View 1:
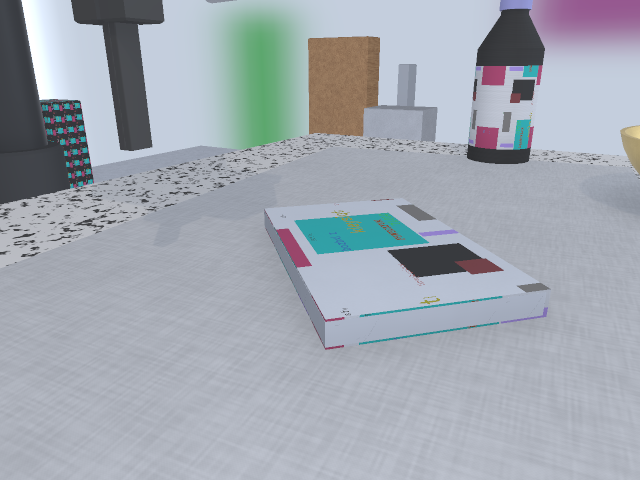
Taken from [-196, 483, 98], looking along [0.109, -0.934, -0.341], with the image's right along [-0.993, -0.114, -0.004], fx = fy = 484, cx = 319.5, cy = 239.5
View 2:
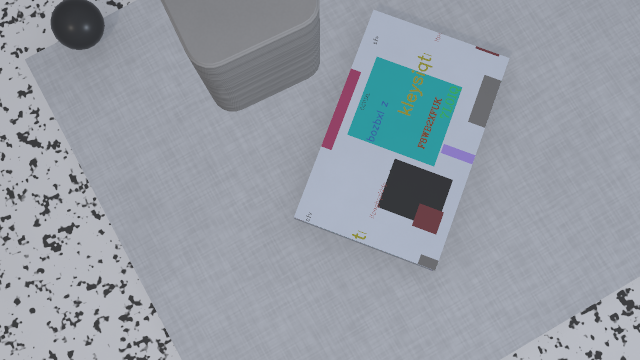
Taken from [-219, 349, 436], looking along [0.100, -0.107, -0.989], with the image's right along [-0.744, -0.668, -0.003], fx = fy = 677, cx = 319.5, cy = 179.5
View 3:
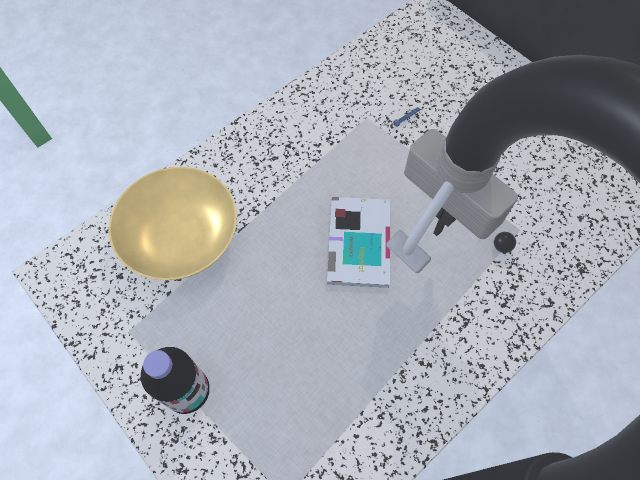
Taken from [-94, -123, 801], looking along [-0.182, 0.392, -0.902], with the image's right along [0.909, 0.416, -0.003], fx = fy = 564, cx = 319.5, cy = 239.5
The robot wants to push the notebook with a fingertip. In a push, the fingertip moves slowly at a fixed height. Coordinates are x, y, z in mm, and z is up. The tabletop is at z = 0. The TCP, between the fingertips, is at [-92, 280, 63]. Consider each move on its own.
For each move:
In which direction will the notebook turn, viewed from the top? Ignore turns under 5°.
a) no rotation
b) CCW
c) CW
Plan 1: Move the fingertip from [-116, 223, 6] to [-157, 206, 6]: c
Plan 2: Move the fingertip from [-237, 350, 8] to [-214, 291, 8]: a
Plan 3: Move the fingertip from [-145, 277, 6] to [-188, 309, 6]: b
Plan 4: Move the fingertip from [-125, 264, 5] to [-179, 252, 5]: a
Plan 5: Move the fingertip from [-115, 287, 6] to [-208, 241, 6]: a
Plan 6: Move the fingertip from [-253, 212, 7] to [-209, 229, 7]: b
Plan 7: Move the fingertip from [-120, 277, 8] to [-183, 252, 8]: a
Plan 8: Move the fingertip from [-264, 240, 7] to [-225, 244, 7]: a
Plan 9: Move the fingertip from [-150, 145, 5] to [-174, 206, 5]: a
